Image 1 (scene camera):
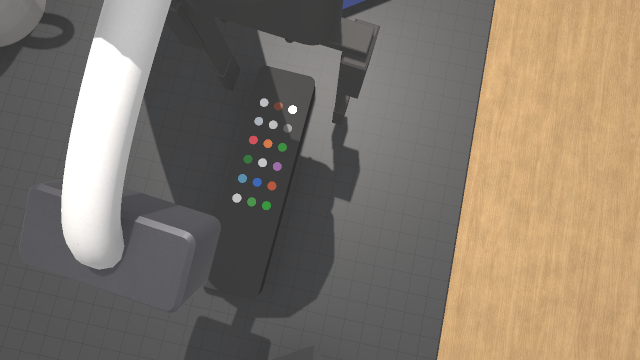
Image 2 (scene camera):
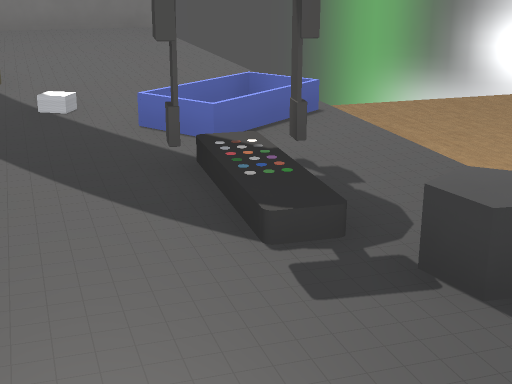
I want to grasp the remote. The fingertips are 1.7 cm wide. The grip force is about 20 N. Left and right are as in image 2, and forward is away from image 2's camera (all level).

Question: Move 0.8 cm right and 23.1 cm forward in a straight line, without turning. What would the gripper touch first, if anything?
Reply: The tray
